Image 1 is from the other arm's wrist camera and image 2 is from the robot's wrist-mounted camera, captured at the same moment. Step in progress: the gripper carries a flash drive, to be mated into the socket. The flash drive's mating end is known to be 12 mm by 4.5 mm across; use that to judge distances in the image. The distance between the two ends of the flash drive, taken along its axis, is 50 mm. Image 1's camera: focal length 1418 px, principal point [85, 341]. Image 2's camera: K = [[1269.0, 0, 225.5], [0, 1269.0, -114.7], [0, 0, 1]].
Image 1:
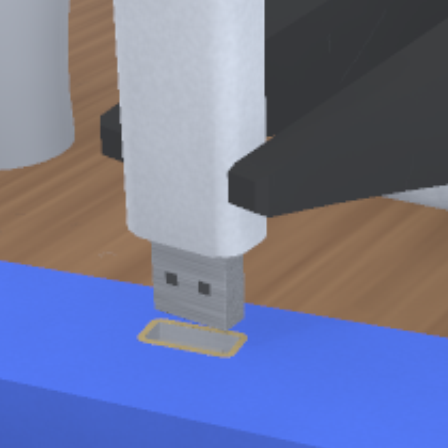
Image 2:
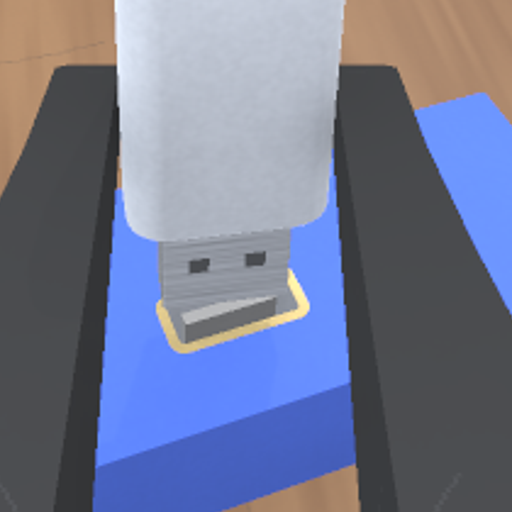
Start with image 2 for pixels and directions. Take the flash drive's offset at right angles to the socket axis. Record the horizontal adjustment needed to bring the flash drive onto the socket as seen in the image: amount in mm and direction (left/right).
1.1 mm right

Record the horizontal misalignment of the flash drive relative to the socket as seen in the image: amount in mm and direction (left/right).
1.1 mm left

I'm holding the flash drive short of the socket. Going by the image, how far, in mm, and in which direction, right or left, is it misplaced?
1.1 mm, left

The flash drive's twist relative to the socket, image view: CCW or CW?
CW

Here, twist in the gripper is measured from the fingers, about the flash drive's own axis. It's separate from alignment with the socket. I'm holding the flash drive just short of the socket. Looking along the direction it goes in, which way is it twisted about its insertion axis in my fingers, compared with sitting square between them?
Counterclockwise

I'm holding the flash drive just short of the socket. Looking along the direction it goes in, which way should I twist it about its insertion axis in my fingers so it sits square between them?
Clockwise
